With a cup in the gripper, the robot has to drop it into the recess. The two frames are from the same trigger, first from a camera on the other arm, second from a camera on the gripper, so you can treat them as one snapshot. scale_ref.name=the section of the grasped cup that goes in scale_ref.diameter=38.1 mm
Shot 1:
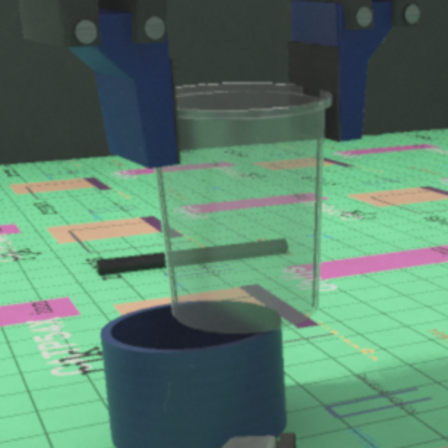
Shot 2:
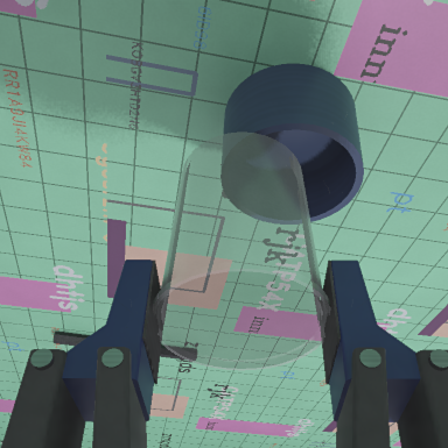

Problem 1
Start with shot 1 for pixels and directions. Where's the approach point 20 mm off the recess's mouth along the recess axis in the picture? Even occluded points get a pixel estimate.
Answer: (186, 246)
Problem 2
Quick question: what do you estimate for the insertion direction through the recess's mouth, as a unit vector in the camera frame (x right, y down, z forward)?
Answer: [0.03, 0.96, 0.26]
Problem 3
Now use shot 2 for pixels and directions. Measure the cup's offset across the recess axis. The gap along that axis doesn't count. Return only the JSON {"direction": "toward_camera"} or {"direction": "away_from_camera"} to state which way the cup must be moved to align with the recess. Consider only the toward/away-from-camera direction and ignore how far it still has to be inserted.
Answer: {"direction": "away_from_camera"}
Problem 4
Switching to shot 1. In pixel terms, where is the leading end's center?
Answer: (246, 306)
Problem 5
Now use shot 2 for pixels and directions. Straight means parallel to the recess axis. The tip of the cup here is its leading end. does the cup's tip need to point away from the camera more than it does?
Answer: no
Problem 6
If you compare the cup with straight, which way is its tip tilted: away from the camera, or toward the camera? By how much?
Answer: Away from the camera, 4.3 degrees
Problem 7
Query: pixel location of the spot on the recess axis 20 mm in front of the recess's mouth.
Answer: (293, 228)
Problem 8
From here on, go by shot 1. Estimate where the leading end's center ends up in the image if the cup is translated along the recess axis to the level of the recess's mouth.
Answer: (246, 312)
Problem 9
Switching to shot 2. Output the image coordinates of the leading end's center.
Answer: (242, 181)
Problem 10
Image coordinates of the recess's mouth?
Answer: (291, 179)
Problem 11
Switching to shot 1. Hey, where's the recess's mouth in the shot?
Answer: (192, 324)
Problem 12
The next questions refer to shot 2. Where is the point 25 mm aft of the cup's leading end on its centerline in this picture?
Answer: (241, 240)
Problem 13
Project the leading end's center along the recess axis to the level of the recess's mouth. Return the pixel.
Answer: (242, 178)
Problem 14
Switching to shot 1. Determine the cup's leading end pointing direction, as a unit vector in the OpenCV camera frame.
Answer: [0.00, 0.94, 0.33]
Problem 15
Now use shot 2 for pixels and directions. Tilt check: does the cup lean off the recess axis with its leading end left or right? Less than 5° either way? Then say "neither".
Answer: neither
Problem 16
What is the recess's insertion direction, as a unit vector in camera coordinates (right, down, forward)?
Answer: [0.02, -0.83, 0.56]
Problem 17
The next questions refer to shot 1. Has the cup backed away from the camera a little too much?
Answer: Yes
